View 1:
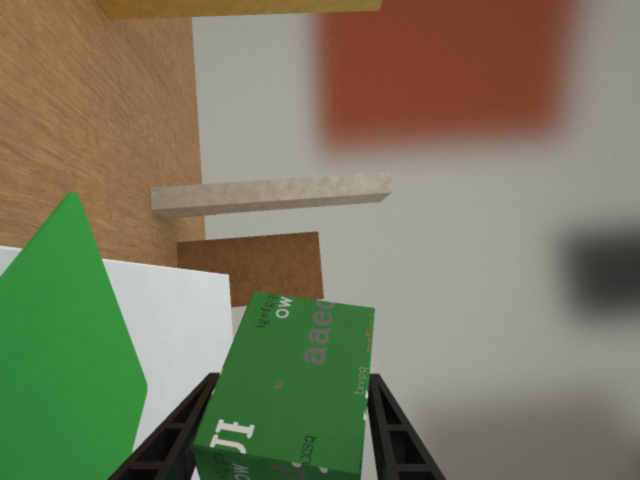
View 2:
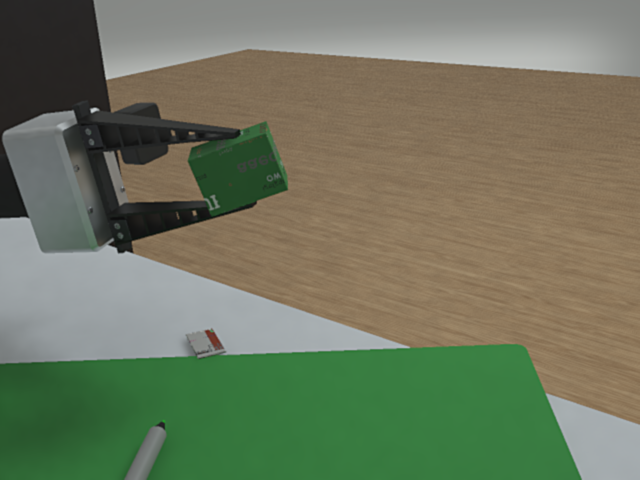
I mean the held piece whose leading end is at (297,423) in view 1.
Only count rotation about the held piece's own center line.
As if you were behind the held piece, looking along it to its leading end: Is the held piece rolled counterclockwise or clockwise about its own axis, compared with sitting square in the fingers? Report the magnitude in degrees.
Clockwise, 8°
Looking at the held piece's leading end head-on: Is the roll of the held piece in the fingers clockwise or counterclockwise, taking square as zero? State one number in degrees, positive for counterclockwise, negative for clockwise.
8
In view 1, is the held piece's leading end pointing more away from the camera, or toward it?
Away
